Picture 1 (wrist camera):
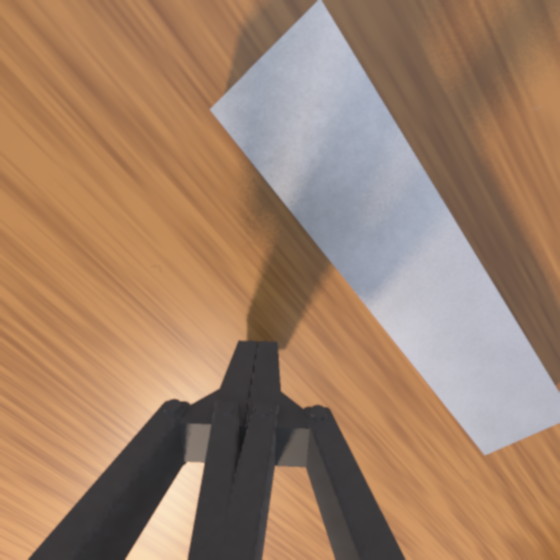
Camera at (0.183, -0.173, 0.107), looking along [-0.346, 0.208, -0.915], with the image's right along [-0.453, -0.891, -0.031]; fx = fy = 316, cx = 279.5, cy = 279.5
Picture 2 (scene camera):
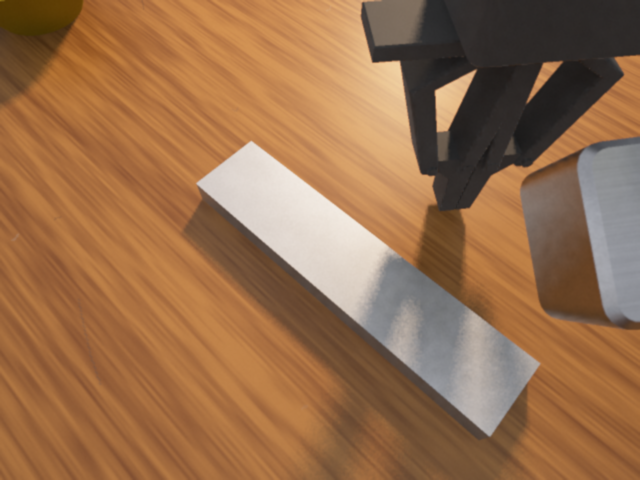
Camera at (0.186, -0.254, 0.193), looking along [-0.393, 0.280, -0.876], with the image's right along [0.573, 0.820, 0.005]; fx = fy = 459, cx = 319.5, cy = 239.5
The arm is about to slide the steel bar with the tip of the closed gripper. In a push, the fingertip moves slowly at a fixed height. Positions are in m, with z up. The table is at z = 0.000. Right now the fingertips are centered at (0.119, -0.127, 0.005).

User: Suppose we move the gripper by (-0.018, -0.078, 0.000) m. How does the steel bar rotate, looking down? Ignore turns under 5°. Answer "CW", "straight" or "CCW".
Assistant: CCW
